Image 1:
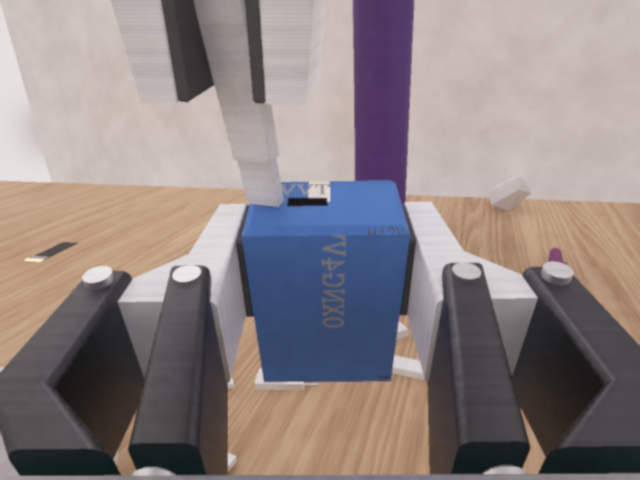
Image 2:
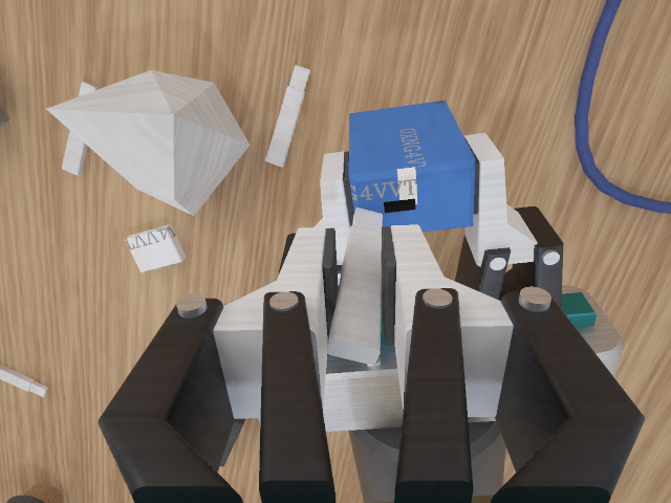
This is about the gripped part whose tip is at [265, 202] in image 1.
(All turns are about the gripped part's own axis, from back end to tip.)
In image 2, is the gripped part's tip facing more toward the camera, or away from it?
away

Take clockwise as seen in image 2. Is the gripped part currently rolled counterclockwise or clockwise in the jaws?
clockwise

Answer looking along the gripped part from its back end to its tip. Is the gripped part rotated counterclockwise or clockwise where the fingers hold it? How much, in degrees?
clockwise, 16°
